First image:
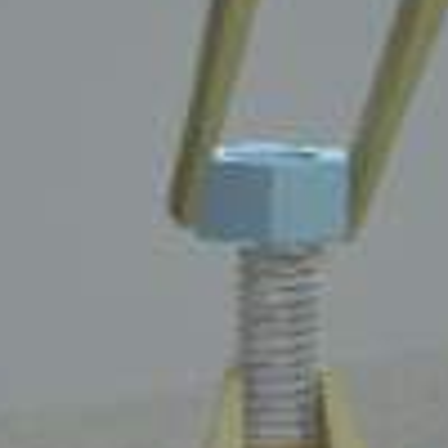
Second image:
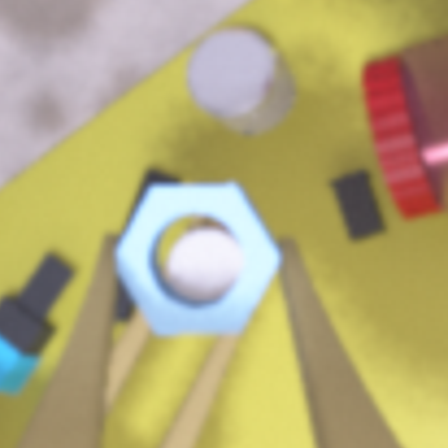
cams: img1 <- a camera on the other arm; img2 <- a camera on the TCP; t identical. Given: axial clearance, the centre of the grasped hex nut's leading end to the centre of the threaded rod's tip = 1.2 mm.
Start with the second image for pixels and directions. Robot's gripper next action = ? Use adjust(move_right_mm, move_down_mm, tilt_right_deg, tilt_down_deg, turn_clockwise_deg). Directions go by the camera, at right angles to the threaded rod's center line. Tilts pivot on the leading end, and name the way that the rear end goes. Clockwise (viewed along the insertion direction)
adjust(0.5, 2.3, 1, -2, 0)
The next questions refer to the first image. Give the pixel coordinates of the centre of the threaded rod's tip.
[281, 243]
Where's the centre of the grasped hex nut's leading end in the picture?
[269, 232]
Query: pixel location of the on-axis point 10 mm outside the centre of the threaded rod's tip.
[282, 166]
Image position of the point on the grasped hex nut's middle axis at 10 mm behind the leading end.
[270, 155]
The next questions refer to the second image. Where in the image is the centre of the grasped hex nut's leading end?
[203, 254]
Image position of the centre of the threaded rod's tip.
[207, 270]
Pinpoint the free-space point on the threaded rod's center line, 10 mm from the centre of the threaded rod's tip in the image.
[201, 273]
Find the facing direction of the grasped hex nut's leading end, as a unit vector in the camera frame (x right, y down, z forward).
[0.14, 0.08, 0.99]
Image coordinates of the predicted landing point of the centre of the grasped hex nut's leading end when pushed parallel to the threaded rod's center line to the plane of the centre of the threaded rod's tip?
[204, 254]
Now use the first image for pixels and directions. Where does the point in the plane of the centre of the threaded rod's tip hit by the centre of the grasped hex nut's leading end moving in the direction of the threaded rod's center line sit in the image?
[268, 241]
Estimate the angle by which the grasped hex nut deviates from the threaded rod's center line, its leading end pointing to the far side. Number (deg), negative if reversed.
2
